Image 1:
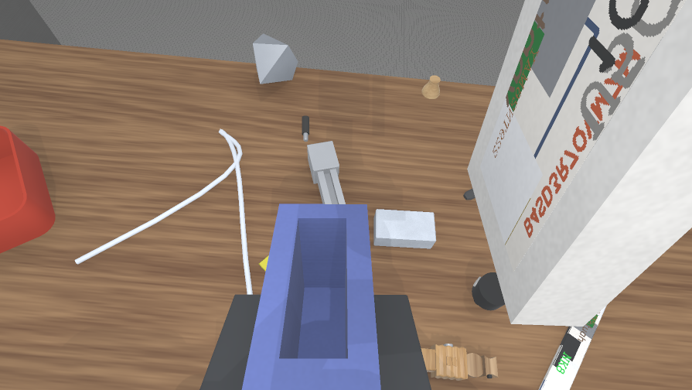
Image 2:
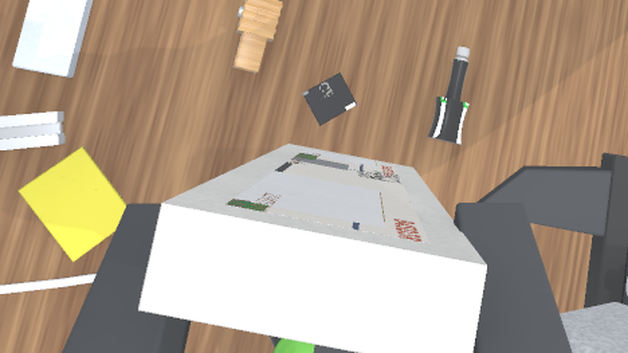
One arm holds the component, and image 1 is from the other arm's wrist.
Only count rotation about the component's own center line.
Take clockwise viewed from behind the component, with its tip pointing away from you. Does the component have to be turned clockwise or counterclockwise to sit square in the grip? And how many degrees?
Counterclockwise, 11°
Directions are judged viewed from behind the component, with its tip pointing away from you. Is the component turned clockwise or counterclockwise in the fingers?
Clockwise
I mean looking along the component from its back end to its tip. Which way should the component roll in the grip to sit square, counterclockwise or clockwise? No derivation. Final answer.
Counterclockwise
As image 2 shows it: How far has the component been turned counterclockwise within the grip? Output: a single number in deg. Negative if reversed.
-11
